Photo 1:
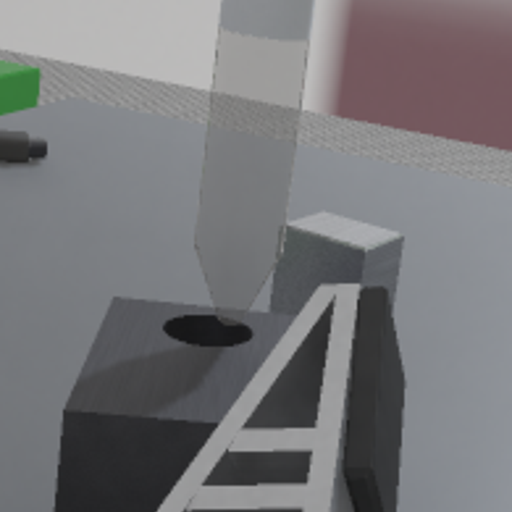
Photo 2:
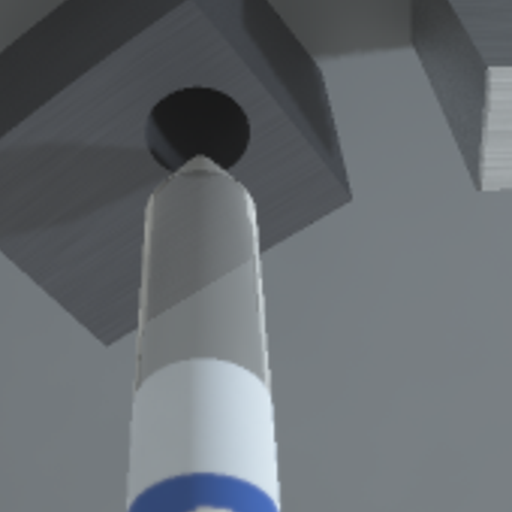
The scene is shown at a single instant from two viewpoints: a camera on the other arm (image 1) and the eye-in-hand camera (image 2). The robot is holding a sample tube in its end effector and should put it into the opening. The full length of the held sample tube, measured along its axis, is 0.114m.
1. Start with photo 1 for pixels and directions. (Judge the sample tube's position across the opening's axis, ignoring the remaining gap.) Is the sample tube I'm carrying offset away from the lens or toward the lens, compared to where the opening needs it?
It's offset toward the lens.

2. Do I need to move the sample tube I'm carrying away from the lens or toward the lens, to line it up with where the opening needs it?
I need to move it away from the lens.

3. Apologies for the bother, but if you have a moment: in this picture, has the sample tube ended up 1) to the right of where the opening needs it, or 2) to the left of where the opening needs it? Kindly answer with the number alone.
1

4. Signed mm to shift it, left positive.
4 mm
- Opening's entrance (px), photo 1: (208, 330)
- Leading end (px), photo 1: (229, 321)
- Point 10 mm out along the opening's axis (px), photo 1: (214, 282)
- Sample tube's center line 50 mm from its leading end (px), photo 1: (260, 69)
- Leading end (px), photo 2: (200, 166)
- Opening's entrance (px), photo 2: (197, 133)
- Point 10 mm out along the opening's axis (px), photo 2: (197, 163)
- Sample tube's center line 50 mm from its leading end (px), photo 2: (202, 371)
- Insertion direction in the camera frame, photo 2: [-0.01, -0.76, 0.65]
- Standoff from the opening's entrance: 3 mm
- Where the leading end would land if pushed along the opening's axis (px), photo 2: (200, 157)
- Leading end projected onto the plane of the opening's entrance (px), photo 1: (227, 336)

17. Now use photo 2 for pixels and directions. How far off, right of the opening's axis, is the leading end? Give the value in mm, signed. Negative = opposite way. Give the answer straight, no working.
0
